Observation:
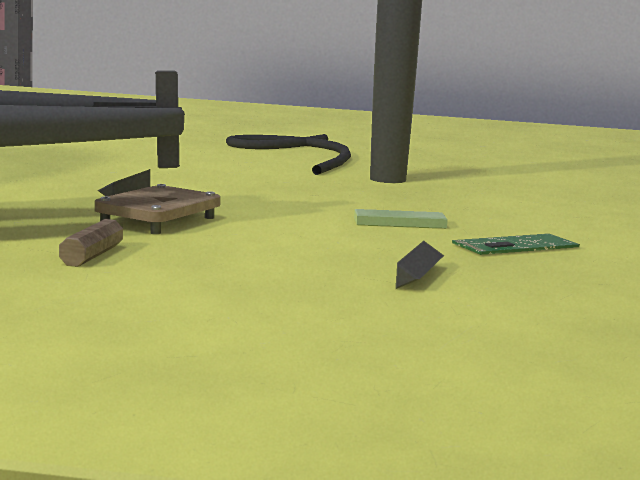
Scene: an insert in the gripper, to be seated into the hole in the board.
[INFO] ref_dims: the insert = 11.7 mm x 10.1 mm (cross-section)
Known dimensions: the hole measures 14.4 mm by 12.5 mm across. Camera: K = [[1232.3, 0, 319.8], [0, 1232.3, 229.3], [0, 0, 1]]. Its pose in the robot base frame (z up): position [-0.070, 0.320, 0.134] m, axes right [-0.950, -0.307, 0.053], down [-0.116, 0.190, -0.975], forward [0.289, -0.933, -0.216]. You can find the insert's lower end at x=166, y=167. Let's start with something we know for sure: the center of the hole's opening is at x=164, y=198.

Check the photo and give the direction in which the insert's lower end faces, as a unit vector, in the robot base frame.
[-0.08, 0.06, -0.99]
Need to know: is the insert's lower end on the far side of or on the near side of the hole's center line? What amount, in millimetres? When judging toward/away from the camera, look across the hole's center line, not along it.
Hard to tell from this view: probably between 2.0 mm to the far side and 14.0 mm to the far side. I'd look again from closer, or from another side.
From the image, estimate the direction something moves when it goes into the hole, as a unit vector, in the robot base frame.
[0.00, 0.00, -1.00]
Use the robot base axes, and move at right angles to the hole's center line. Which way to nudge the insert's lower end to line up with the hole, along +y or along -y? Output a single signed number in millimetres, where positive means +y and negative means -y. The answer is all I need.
5.9
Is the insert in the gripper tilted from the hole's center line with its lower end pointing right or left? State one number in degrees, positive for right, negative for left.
3
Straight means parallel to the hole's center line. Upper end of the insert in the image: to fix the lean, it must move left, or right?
right
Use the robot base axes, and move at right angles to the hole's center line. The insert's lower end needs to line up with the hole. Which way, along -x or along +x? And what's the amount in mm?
-x, 2.1 mm
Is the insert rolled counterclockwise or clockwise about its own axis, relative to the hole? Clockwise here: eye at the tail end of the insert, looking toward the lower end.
Clockwise
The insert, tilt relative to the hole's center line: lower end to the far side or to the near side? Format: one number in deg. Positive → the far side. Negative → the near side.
-5
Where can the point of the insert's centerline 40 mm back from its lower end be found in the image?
x=164, y=87
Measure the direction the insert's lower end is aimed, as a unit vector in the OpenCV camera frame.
[0.01, 0.99, 0.14]
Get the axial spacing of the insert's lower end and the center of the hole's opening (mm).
14.7 mm
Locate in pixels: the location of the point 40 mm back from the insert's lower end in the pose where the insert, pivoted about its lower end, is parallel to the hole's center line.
x=168, y=88
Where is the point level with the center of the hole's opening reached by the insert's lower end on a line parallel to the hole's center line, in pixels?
x=165, y=196
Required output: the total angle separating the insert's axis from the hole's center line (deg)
6°
